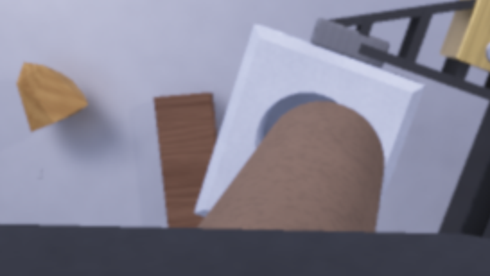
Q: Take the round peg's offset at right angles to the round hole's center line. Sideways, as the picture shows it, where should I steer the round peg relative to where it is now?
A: Further left
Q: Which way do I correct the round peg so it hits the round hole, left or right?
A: left
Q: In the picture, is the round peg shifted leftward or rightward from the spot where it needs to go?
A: It's shifted rightward.
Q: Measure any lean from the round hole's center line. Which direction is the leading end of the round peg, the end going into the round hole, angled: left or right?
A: right
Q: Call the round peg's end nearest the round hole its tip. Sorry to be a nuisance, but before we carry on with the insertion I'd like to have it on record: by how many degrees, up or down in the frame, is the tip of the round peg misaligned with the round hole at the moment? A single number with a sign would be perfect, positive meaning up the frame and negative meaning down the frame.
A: +7°
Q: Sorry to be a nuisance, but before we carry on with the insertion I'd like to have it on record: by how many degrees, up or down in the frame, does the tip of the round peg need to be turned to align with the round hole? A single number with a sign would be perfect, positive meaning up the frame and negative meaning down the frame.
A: -7°
